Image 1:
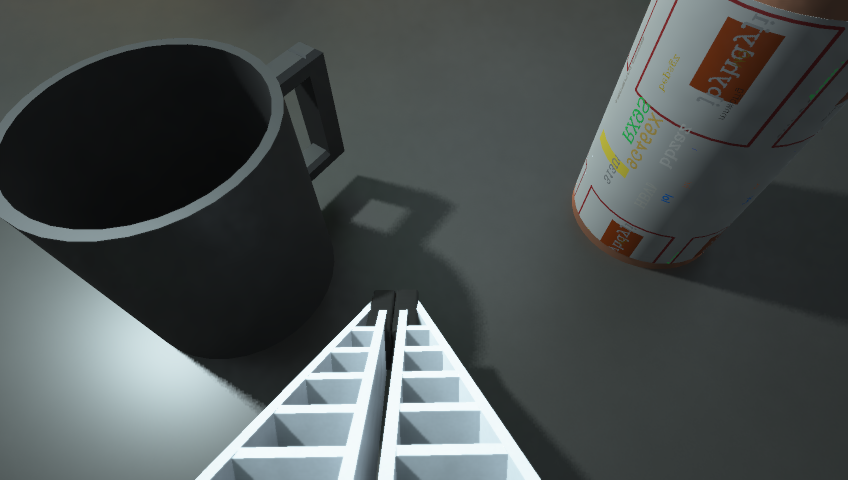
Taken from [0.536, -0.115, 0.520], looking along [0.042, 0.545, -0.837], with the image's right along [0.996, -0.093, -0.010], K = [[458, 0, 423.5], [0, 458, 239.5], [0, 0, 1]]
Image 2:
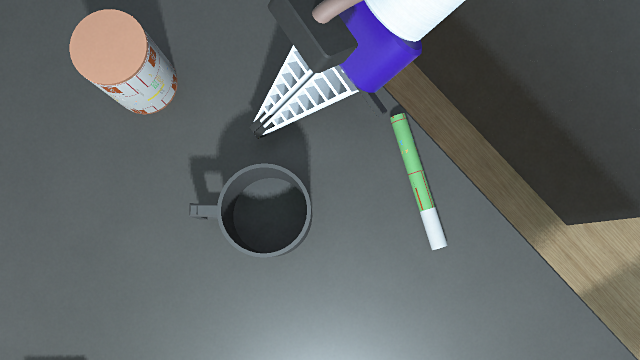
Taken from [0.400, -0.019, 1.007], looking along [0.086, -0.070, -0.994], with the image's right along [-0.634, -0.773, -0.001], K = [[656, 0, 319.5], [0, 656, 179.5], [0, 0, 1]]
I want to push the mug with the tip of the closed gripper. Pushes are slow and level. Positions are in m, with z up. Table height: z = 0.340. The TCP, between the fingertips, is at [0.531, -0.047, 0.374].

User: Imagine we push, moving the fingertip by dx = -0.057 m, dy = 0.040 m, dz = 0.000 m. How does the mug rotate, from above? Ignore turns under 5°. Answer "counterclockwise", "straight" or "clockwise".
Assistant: straight

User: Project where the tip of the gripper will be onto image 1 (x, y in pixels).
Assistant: [245, 226]

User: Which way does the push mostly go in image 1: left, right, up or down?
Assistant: left
